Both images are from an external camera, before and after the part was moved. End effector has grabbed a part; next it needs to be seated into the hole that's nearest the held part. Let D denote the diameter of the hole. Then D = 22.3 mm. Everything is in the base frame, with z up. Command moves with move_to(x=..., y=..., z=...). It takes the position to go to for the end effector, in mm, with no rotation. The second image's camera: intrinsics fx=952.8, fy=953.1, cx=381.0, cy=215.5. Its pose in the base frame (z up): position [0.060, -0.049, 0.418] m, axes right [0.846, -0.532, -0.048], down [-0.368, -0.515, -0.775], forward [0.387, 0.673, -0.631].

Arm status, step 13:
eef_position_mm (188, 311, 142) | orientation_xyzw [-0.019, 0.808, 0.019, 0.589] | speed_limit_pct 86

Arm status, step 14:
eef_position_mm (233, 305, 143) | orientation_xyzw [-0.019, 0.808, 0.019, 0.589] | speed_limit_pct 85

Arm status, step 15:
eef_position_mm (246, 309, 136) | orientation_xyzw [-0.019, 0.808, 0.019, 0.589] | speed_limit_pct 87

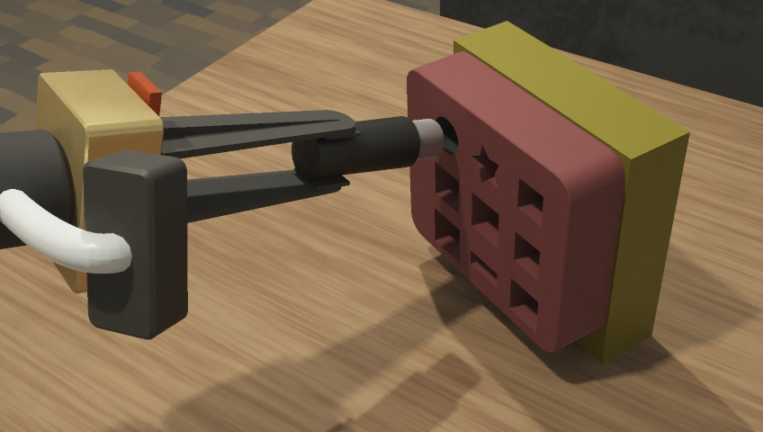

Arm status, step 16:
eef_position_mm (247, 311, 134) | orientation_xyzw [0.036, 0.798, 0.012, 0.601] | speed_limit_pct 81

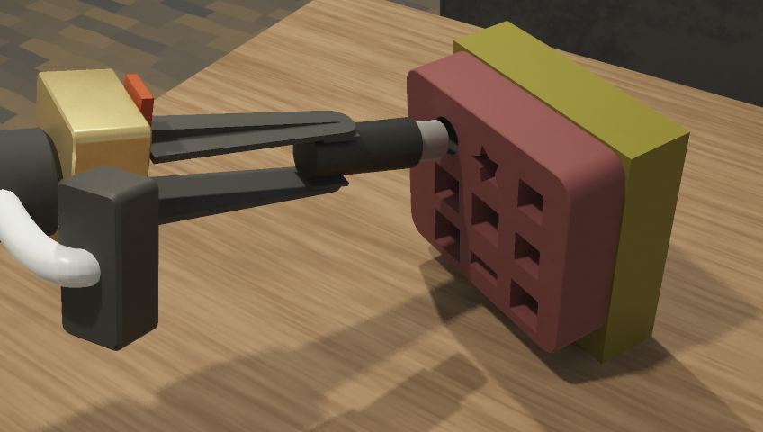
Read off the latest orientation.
[0.036, 0.798, 0.012, 0.601]
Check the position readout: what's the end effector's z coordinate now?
134 mm
